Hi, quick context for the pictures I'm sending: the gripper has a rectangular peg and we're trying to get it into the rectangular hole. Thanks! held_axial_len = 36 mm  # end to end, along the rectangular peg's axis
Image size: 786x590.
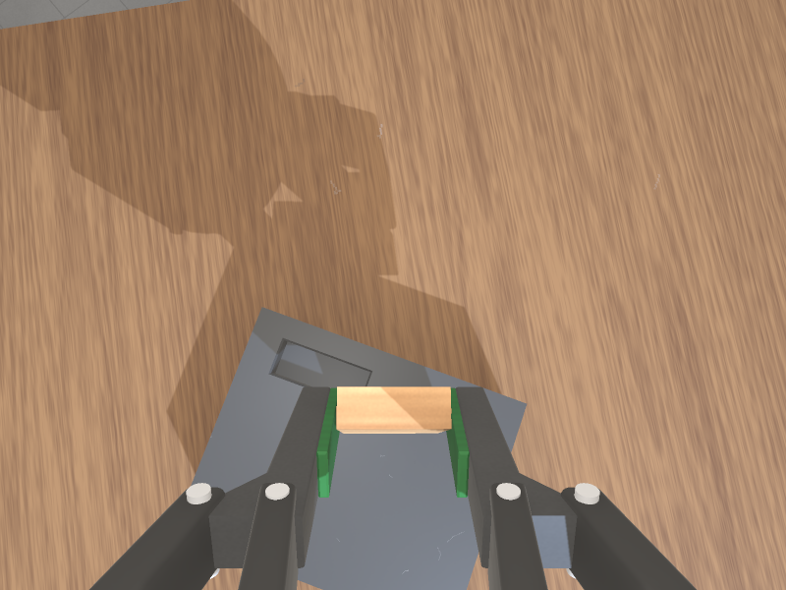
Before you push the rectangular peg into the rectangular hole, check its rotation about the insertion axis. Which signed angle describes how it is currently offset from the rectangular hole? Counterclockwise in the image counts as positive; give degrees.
+20°

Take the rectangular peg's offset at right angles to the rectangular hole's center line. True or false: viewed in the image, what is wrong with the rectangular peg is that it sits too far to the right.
True

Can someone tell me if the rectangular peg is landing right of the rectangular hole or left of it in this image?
It's landing right of it.

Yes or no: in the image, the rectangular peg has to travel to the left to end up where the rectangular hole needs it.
Yes

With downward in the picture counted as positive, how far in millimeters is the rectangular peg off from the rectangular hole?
+13 mm

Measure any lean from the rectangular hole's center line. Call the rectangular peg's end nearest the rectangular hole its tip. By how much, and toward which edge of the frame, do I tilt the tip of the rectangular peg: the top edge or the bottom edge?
7° toward the top edge
